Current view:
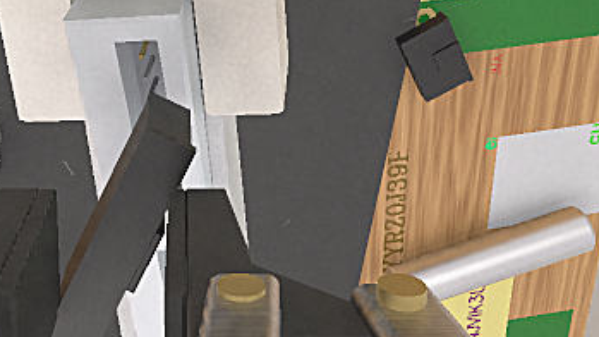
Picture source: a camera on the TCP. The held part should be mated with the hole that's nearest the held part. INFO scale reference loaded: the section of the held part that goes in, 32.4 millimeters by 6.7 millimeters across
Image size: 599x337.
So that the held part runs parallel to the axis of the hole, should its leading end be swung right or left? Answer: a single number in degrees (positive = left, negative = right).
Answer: -3

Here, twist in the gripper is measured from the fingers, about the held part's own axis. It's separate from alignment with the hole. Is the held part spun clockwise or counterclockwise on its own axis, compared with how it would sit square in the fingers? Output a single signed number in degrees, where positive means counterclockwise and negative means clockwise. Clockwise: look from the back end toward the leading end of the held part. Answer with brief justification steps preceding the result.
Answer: Across its leading end, its midline runs from [108, 179] to [146, 196]
Square in the fingers, that would run from [106, 188] to [148, 188]
So it's rolled about 26° clockwise
Answer: -26

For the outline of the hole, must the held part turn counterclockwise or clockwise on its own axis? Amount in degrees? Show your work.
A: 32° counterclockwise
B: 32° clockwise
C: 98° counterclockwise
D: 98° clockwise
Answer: Across its leading end, its midline runs from [108, 179] to [146, 196]
Matched to the hole, that would run from [106, 190] to [148, 186]
So it's rolled about 32° clockwise
Answer: A

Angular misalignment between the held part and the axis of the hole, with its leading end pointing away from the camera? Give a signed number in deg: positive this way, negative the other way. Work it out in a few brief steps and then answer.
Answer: Leading end at [127, 188]
20 mm back along its center line: [117, 244]
If it were straight, that would be at [98, 281]
The difference has a component of 34.7 px closer to the camera
At about 5.2 px/mm, that's 34.7 / 5.2 = 6.7 mm
Its back end leans asin(6.7 / 20) = 20° that way, so its leading end points farther from the camera
Answer: 20

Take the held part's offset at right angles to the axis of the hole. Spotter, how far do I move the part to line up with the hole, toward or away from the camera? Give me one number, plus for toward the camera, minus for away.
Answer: +5.4 mm

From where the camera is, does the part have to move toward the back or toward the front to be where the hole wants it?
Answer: front
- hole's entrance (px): [151, 126]
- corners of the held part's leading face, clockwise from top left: [151, 91], [190, 109], [104, 280], [67, 264]
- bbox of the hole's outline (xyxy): [114, 40, 184, 202]
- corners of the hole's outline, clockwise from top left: [114, 42], [157, 40], [184, 202], [146, 202]
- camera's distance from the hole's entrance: 13.2 cm
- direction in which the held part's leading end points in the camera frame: [0.00, -0.22, 0.98]
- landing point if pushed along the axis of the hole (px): [139, 149]
